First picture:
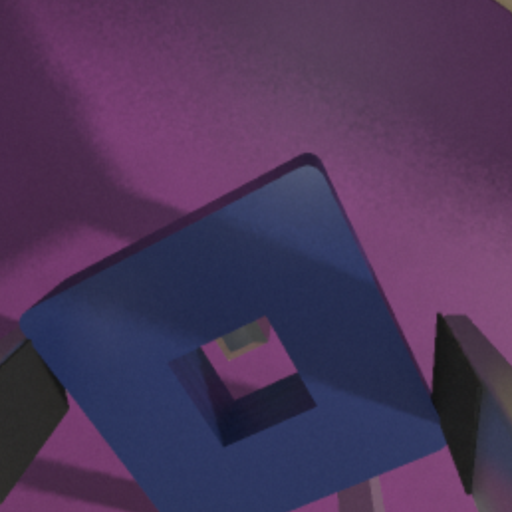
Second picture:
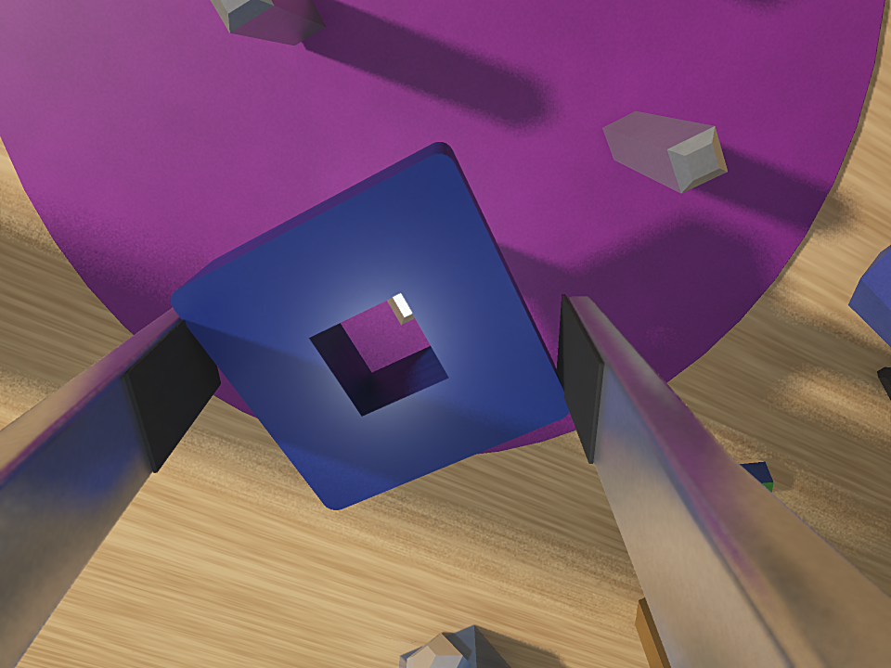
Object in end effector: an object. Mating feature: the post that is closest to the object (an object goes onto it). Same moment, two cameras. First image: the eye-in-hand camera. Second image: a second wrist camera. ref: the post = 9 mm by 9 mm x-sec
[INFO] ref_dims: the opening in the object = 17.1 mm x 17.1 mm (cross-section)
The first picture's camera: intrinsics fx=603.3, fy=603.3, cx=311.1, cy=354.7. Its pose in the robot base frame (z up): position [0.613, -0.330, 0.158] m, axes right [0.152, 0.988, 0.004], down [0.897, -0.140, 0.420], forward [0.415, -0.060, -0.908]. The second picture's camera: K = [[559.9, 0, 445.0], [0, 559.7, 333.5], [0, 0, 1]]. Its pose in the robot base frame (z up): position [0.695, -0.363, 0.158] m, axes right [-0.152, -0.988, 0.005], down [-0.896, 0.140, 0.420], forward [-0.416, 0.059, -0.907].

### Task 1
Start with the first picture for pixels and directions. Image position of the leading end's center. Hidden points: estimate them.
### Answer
(252, 343)
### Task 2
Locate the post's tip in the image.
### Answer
(235, 336)
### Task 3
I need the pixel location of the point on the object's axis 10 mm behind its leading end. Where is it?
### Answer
(247, 368)
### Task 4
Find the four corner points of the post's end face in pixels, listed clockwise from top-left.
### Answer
(217, 331), (240, 320), (253, 342), (230, 352)
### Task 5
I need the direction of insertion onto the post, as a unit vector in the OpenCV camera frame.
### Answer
[0.00, -0.42, 0.91]
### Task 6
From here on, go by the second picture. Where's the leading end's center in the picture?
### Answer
(388, 320)
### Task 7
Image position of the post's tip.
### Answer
(409, 301)
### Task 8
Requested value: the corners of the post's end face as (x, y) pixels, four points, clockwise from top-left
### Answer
(392, 296), (414, 286), (426, 306), (404, 316)
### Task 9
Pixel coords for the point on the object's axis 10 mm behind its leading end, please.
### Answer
(383, 342)
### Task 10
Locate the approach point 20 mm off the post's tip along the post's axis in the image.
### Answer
(403, 345)
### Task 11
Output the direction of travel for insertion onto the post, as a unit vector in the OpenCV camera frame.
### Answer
[-0.01, -0.42, 0.91]
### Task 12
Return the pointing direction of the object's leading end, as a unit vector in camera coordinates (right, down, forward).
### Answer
[-0.01, -0.42, 0.91]
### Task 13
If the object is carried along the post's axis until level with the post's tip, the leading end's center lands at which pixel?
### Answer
(391, 307)
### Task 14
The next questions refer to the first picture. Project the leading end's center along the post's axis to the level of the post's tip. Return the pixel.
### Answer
(255, 330)
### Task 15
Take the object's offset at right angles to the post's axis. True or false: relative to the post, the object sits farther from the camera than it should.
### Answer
False
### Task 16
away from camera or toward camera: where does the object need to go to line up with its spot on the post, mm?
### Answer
away from camera, 2.3 mm
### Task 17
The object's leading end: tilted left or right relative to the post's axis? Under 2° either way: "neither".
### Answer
neither
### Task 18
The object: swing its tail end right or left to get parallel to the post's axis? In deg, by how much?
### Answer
0.2° right
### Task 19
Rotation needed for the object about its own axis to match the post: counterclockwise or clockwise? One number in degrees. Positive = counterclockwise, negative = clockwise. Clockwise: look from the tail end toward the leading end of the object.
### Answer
0.0
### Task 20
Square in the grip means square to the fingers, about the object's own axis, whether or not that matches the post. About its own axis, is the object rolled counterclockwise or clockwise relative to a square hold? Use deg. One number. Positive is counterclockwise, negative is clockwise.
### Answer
25.4
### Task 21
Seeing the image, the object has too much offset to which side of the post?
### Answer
The right
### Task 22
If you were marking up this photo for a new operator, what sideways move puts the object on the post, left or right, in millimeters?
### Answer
Left, 3.3 mm
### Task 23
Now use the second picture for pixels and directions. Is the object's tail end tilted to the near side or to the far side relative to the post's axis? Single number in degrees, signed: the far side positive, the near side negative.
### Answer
0.1
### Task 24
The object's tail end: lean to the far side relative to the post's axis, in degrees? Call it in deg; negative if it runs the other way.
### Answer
0.1
